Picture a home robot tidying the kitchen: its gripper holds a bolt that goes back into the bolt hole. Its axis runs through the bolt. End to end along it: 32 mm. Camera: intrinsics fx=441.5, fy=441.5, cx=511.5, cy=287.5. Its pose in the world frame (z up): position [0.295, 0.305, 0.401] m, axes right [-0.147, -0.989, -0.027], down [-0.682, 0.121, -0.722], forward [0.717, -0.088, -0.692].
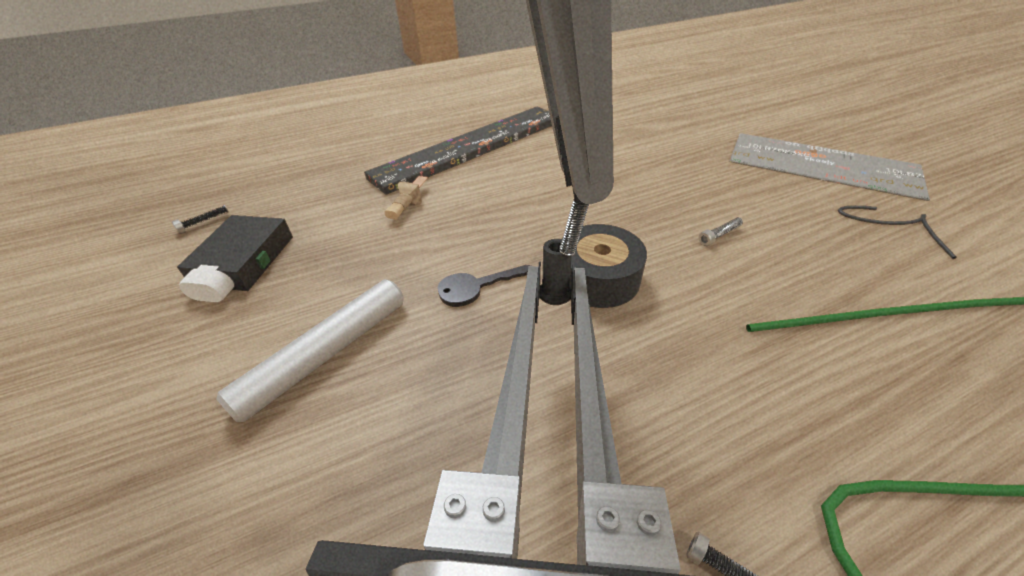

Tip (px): (567, 252)
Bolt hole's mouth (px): (557, 246)
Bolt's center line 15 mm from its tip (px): (577, 215)
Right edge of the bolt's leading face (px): (574, 253)
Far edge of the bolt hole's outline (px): (558, 241)
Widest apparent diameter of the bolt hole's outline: 17 px
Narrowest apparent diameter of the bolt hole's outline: 10 px
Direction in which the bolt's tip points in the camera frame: [-0.18, 0.83, 0.52]
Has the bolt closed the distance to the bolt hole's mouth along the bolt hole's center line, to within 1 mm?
Yes
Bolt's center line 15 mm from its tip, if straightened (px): (569, 216)
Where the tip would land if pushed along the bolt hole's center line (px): (566, 253)
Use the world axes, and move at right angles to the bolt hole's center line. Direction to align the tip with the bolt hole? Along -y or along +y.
+y
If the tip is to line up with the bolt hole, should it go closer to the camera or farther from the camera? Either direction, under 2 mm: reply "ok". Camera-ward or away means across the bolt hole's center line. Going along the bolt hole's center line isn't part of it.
Farther
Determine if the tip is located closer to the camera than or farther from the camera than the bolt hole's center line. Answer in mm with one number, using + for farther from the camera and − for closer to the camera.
-4.7
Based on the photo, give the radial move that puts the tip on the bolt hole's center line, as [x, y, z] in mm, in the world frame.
[5.5, 2.2, -0.4]
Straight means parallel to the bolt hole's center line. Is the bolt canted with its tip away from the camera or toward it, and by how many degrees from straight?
Tip toward the camera, 8.0°
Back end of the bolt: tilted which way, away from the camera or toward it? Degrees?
Away from the camera, 8.0°
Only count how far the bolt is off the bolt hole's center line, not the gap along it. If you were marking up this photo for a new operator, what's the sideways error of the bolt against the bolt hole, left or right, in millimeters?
Right, 3.6 mm
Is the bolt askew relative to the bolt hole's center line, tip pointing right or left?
Left
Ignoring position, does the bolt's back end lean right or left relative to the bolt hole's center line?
Right
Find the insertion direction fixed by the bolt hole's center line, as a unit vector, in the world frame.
[-0.09, 0.02, -1.00]
